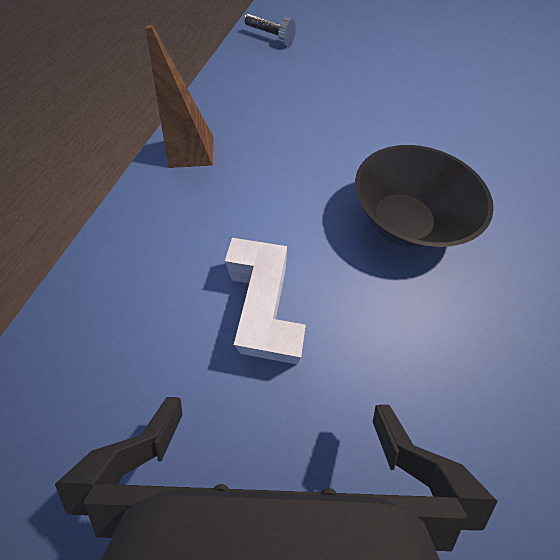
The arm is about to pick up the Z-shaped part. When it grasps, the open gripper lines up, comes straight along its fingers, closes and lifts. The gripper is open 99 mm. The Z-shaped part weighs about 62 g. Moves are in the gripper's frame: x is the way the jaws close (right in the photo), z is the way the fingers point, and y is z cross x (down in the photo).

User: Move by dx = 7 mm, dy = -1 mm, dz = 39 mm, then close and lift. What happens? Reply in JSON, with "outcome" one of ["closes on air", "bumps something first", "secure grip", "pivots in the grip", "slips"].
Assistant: {"outcome": "slips"}
